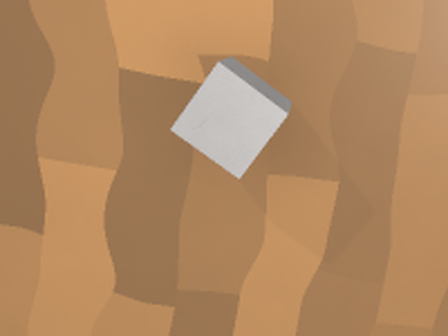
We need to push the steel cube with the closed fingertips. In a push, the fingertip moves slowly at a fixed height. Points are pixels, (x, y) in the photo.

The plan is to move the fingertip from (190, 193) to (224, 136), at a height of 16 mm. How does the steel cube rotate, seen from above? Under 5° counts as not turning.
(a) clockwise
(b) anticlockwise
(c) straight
c
